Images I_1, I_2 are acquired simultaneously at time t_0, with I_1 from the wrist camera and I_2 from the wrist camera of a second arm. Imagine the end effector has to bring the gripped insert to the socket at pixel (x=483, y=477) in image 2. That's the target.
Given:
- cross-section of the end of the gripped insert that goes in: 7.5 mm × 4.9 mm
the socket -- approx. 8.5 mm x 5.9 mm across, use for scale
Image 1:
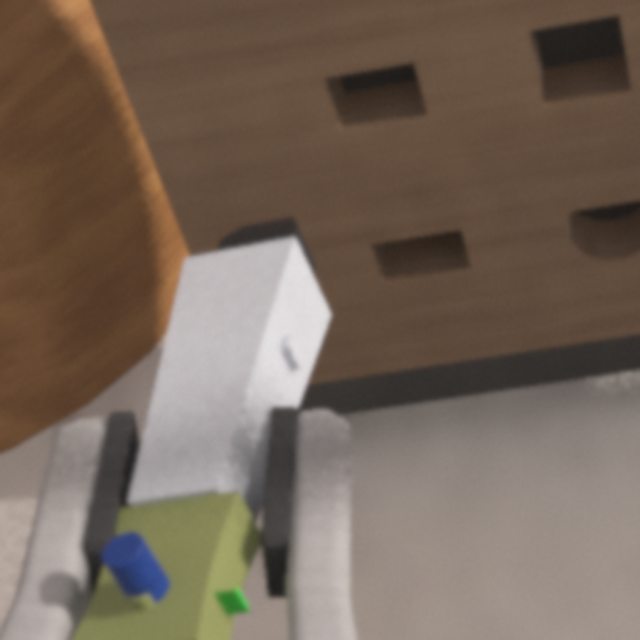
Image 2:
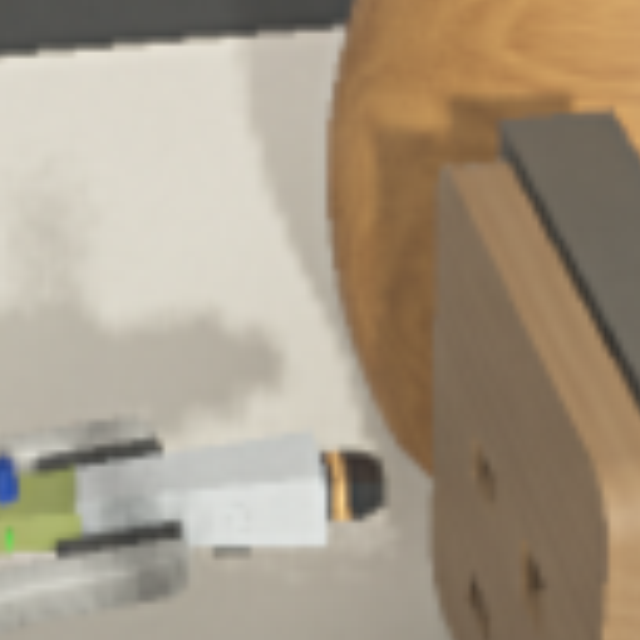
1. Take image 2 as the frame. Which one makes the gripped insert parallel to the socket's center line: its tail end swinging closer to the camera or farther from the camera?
closer

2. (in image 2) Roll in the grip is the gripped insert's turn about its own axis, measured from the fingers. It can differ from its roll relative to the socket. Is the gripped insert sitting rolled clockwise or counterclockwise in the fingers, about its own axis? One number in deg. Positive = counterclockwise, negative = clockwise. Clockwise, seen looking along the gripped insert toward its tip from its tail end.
+17

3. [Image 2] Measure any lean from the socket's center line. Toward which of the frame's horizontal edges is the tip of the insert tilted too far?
Toward the bottom edge

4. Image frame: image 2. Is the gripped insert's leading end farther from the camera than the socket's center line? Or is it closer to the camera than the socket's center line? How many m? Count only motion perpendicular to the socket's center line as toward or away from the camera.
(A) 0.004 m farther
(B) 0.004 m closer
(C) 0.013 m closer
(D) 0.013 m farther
D

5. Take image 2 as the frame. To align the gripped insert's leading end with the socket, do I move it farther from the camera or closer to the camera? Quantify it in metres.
closer, 0.013 m

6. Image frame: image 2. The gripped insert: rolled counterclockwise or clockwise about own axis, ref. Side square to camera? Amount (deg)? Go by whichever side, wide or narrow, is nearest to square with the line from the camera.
Hard to tell from this view: probably between 70° clockwise and 25° clockwise. A closer look or another angle would help.

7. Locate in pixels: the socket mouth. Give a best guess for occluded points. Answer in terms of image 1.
[376, 96]

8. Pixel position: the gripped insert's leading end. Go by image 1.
[273, 234]

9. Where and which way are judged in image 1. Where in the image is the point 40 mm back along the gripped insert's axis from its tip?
[171, 582]

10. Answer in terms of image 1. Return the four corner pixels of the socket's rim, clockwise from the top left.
[323, 78], [414, 62], [428, 115], [339, 130]

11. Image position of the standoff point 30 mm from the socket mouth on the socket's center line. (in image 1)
[358, 305]

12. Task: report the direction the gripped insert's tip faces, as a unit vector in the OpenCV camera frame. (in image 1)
[0.09, -0.60, 0.80]

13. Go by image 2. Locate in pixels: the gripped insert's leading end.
[383, 481]

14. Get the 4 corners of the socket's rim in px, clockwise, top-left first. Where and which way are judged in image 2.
[474, 433], [494, 480], [493, 522], [473, 475]

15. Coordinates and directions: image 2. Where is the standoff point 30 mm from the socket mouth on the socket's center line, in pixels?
[214, 516]

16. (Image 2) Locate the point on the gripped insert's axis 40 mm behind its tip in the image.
[30, 512]

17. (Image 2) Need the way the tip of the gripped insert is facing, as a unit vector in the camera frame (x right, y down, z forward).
[0.99, -0.09, 0.14]

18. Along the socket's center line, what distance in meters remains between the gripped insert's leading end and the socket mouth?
0.009 m

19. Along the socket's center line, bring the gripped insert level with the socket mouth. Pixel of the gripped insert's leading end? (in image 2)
[457, 471]

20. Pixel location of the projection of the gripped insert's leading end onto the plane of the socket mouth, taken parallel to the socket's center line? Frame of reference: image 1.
[282, 179]

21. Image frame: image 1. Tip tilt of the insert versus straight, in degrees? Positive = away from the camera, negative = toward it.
-2°

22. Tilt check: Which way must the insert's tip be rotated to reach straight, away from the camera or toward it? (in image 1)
The tip must be rotated 2° away from the camera.

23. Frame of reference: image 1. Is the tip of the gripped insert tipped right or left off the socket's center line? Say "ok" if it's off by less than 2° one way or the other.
right
